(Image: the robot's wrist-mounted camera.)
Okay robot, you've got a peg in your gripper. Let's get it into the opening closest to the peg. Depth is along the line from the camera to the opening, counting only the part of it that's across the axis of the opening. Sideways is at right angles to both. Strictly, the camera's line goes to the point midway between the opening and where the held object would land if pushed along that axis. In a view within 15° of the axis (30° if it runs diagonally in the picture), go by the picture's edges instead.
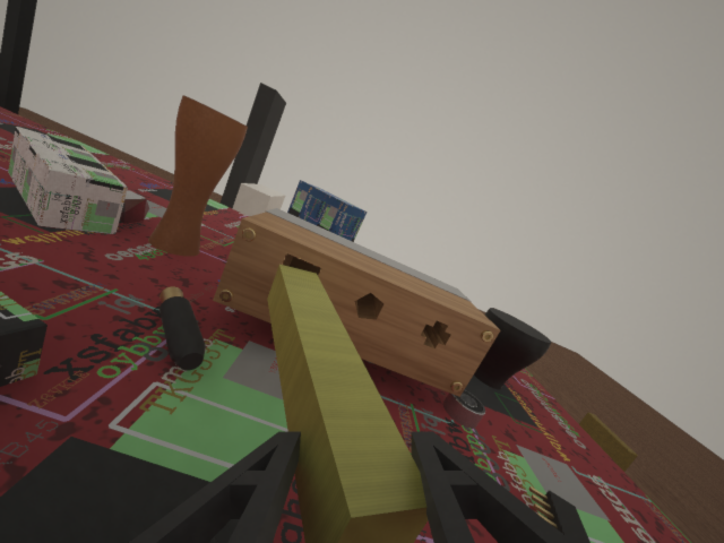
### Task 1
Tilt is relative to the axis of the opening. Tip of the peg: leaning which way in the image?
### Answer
Left

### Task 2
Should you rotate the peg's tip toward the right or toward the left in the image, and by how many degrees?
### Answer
Toward the right, 20.1°

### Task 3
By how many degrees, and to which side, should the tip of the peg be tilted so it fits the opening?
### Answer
20.1° to the right

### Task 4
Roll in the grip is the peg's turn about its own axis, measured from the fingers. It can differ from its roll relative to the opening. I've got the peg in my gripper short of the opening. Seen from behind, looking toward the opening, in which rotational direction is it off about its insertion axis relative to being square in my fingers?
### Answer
Clockwise

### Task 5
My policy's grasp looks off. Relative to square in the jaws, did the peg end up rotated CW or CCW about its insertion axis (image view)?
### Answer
CW

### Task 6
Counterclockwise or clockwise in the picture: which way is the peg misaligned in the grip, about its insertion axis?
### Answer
clockwise
